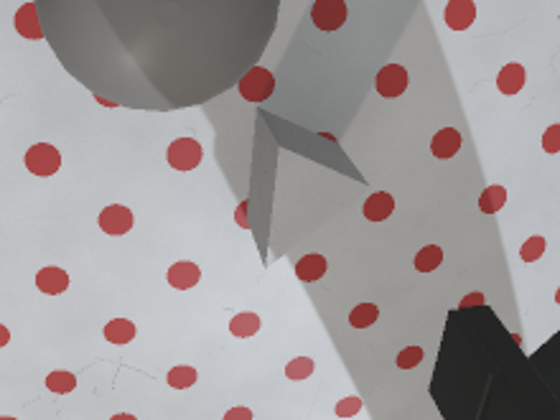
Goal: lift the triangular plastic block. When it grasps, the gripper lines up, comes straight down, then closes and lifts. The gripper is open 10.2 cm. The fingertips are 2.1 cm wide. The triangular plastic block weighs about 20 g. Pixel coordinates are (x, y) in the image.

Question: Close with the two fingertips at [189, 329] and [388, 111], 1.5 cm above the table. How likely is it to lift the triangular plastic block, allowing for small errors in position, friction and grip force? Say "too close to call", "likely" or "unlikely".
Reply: too close to call
